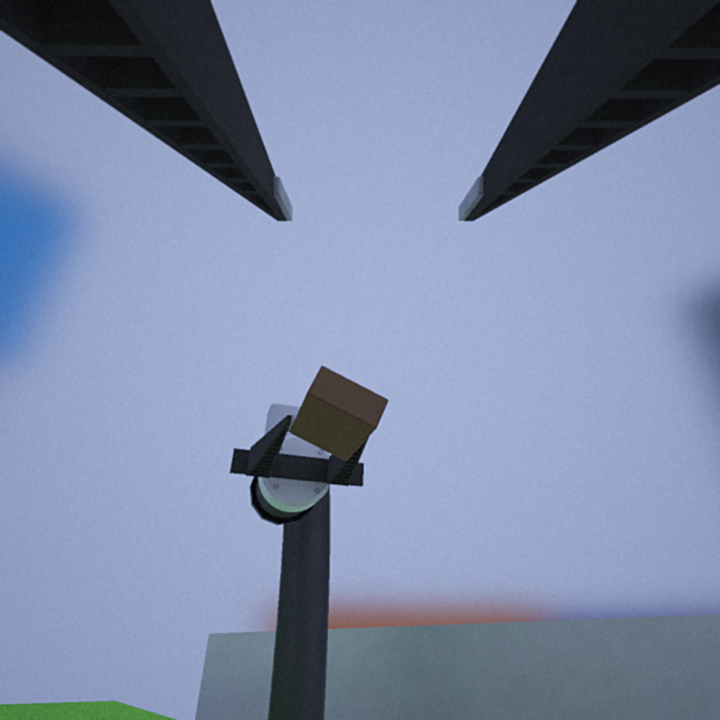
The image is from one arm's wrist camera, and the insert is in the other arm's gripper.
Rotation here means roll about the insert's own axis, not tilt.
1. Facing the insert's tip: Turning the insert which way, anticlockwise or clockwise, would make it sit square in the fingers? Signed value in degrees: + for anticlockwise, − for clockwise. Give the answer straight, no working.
21
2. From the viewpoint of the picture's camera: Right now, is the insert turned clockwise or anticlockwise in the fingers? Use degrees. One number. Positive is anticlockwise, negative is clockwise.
-21
